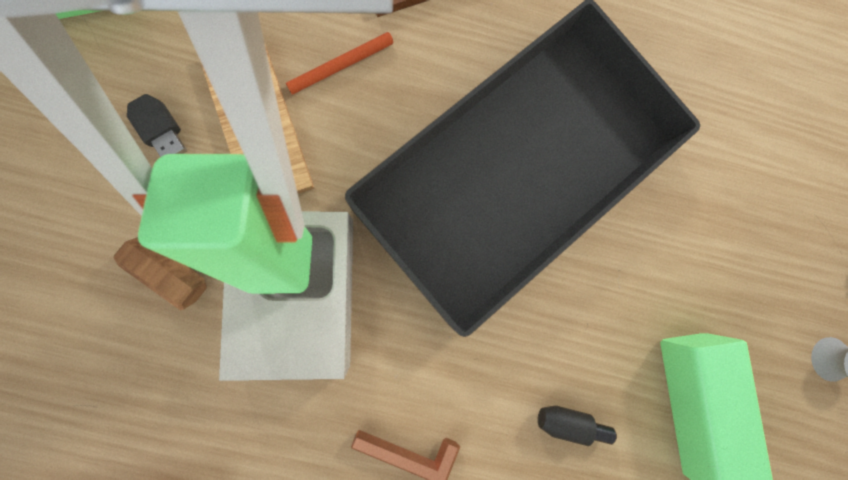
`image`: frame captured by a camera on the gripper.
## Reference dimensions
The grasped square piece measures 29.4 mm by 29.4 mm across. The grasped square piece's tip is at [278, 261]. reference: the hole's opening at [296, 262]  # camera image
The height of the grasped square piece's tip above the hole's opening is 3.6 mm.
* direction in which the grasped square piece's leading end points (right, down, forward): [-0.02, 0.30, 0.95]
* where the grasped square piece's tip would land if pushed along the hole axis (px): [280, 262]
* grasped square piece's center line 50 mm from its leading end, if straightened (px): [235, 256]
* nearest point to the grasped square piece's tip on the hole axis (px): [294, 262]
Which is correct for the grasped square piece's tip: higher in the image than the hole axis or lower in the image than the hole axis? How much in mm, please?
higher, 0.2 mm
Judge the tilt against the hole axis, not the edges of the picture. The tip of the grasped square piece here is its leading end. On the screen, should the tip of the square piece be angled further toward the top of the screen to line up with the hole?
Yes
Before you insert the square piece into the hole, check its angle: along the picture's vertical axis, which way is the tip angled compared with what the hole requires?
Down
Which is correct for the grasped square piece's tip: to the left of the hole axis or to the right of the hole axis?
left
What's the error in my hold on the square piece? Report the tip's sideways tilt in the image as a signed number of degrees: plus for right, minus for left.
3°
